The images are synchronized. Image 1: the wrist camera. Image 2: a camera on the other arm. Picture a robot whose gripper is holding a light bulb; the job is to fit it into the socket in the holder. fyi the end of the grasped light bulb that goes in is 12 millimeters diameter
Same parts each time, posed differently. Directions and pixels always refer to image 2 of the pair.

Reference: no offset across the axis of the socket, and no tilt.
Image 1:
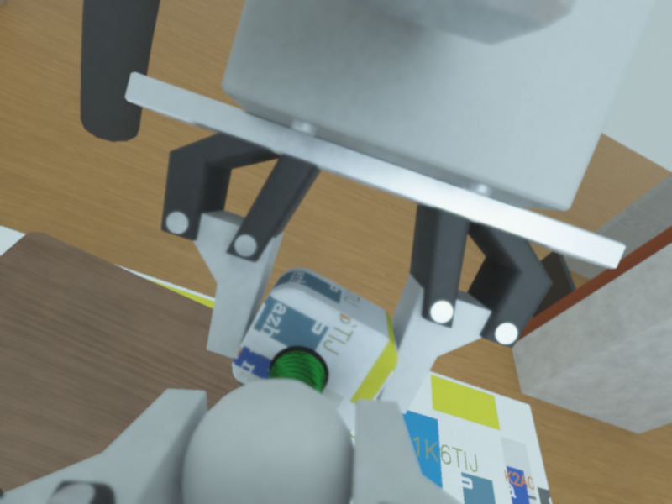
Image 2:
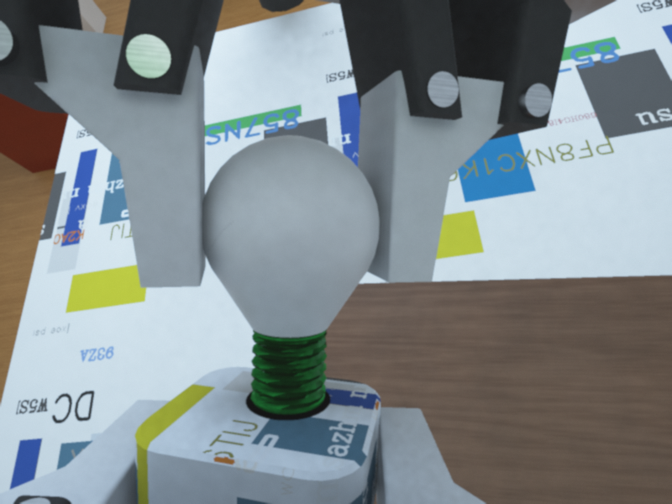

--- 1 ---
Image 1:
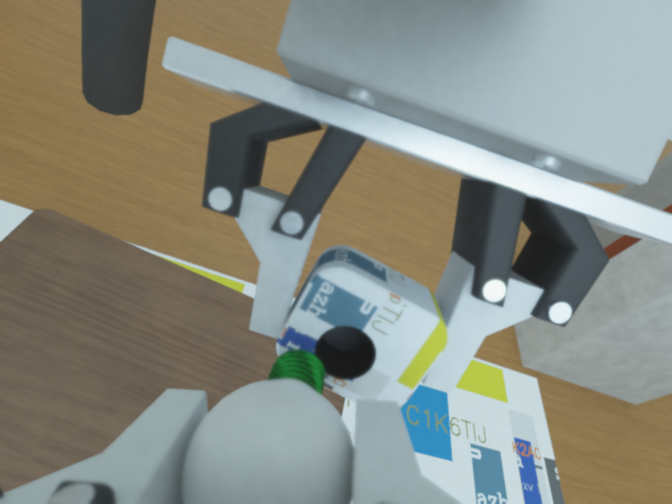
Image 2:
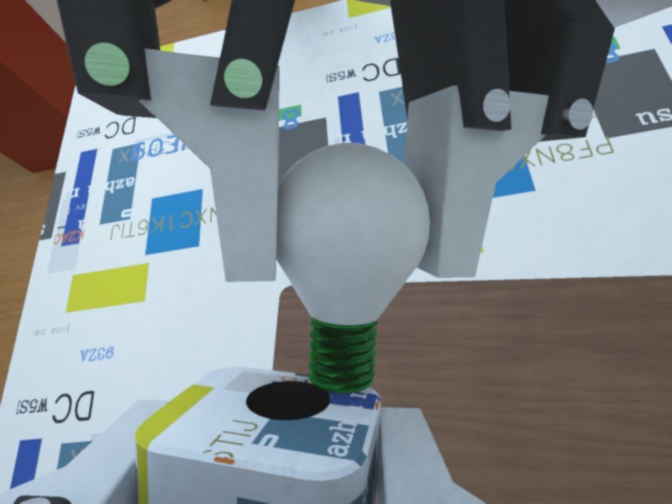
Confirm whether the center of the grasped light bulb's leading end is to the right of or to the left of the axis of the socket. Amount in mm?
Right, 8.8 mm
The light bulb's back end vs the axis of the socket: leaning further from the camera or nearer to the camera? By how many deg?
Nearer, 2.0 degrees
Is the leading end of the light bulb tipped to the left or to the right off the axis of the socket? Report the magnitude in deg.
Left, 0.5 degrees
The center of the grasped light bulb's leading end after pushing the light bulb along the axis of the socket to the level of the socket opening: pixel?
[341, 380]

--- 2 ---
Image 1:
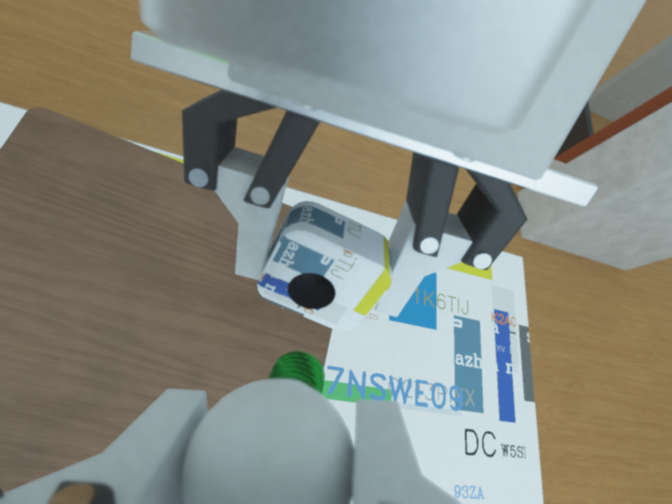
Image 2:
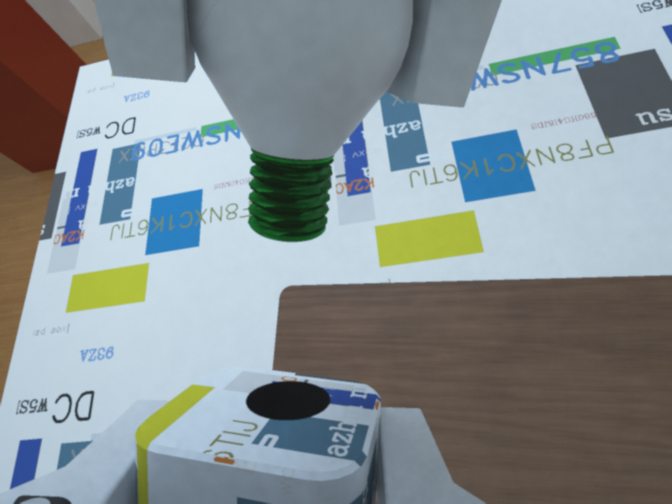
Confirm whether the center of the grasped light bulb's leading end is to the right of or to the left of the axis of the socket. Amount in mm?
Left, 0.6 mm
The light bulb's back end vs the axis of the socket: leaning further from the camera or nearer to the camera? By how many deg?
Nearer, 20.9 degrees
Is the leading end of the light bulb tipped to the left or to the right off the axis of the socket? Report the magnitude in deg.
Left, 2.6 degrees
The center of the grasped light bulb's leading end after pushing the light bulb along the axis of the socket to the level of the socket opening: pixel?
[284, 400]
